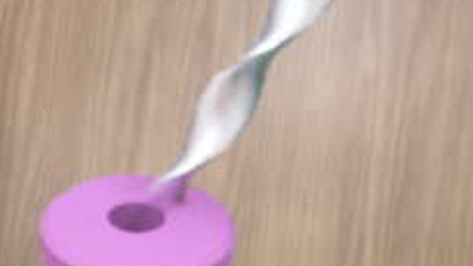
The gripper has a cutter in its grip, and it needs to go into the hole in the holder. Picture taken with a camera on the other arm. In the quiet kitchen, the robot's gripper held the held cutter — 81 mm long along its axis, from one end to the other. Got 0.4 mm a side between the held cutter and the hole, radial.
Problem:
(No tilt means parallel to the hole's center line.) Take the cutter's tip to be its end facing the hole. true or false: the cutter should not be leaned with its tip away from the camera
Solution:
false
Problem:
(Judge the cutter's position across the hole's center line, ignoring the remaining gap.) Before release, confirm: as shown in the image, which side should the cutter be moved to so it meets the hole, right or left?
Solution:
Left
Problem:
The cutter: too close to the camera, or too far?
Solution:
Too far
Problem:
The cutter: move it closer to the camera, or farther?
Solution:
Closer
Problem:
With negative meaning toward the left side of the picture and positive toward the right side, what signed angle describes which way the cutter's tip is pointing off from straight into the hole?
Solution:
-30°
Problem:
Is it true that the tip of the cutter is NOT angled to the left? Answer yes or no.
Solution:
no
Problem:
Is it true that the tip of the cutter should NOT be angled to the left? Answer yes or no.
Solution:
yes
